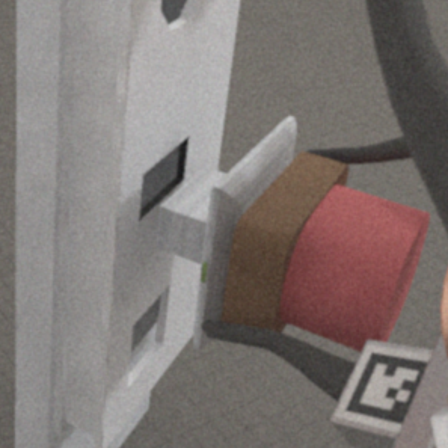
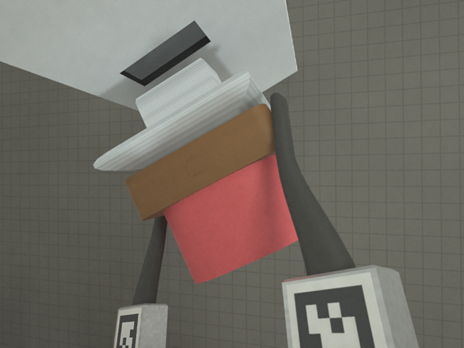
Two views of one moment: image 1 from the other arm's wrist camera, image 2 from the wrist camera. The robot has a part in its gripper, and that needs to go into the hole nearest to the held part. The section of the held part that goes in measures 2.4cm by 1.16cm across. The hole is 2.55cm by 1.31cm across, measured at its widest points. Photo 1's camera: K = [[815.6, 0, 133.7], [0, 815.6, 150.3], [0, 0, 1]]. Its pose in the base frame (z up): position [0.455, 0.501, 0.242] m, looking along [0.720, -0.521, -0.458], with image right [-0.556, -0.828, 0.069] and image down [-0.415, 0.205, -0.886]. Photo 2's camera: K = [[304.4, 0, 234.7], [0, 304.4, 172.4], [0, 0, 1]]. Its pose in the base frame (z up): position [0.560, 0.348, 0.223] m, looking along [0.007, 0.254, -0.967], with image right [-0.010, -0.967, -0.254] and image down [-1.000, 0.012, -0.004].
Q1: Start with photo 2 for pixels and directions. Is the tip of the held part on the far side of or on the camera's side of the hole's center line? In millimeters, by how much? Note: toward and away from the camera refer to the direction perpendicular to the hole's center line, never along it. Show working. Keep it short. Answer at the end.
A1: Photo 2: tip at [175, 84], hole at [167, 56]
Photo 1: tip at [180, 205], hole at [164, 177]
Let g be the gap along the axis, d the offset away from photo 2's camera, and s the offset to the right in photo 2
s ≈ -1.4 mm
In photo 2 it looks 8.0 mm out along the axis: 0.86 g + 0.51 d = 8.0
In photo 1 it looks 5.5 mm across the axis (down is positive): 0.96 d - 0.28 s = 5.5
Solving: g = 6.1 mm, d = 5.3 mm
Final answer: far side, 5.3 mm

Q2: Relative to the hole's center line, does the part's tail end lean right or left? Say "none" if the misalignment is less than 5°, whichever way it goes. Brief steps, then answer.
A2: Tip at [175, 84]
50 mm back along its center line: [247, 234]
If it were straight, that would be at [251, 232]
The difference has a component of 4.2 px left
At about 3.51 px/mm, that's 4.2 / 3.51 = 1.2 mm
Its tail end leans asin(1.2 / 50) = 1° that way, so its tip points right
Final answer: none

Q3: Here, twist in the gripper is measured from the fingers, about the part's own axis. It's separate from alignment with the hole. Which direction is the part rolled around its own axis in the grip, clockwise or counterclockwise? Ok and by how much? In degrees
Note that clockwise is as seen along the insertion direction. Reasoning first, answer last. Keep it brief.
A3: Across its tip, its midline runs from [146, 103] to [207, 64]
Square in the fingers, that would run from [157, 104] to [197, 60]
So it's rolled about 27° clockwise
Final answer: clockwise, 27°

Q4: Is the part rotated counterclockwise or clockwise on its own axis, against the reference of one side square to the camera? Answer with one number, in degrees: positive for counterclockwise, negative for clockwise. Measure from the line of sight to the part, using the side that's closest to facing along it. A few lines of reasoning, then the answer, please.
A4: Across its tip, its midline runs from [146, 103] to [207, 64]
Square to the camera, that would run from [141, 99] to [209, 68]
So it's rolled about 16° counterclockwise
Final answer: 16
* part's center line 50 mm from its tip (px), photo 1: [380, 275]
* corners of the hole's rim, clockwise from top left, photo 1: [142, 174], [189, 135], [184, 179], [138, 221]
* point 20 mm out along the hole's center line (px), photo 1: [239, 201]
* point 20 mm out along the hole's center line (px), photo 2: [197, 115]
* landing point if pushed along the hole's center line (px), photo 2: [167, 67]
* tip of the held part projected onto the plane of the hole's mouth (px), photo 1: [158, 198]
